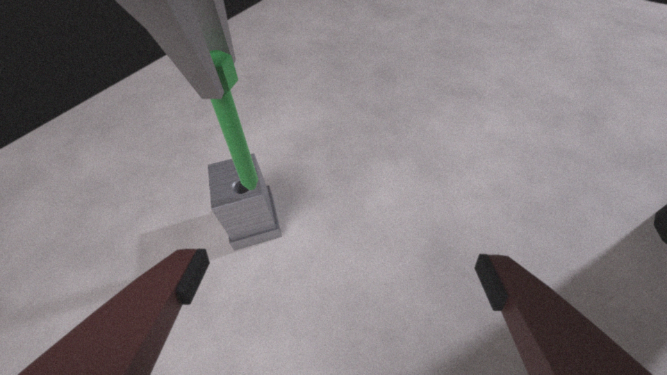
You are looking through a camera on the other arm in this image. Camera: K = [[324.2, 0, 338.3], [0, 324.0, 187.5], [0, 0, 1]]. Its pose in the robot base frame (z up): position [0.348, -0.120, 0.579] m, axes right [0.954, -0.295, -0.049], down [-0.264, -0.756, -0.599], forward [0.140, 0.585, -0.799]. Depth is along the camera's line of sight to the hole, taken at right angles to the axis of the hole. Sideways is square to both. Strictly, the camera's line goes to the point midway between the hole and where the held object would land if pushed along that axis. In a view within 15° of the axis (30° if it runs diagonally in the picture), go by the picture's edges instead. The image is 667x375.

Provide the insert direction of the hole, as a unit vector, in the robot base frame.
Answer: [0.00, 0.00, -1.00]
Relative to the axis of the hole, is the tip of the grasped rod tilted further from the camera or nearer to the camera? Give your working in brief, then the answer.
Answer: If it were straight, the grasped rod would be seen about 41° from end-on
It's seen about 47° from end-on
Its tail end leans 47 - 41 = 6° further from the camera, so its tip points nearer to the camera
So: Nearer
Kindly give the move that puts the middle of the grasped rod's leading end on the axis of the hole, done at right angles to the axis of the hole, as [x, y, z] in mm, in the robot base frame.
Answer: [-7.4, 11.0, 0.0]
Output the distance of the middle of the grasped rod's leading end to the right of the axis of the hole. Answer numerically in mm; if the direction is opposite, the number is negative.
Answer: 5.2
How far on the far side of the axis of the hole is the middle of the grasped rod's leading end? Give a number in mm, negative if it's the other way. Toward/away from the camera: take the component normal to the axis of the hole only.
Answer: -12.2
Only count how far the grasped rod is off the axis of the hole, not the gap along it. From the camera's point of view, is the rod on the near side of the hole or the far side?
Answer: The near side.
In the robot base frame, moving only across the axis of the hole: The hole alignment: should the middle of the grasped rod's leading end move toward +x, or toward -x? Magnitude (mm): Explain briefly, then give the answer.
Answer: Move to the right ≈ -5.2 mm, along [0.98, 0.19, 0.00]
Move further from the camera ≈ 12.2 mm, along [-0.19, 0.98, 0.00]
x: -5.2 × 0.98 + 12.2 × -0.19 = -7.4 mm
So: -x, 7.4 mm
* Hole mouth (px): (242, 185)
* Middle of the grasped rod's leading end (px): (251, 187)
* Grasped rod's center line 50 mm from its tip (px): (229, 120)
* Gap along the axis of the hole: 8.6 mm
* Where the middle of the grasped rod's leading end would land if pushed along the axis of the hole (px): (255, 195)
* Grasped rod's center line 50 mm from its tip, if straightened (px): (225, 127)
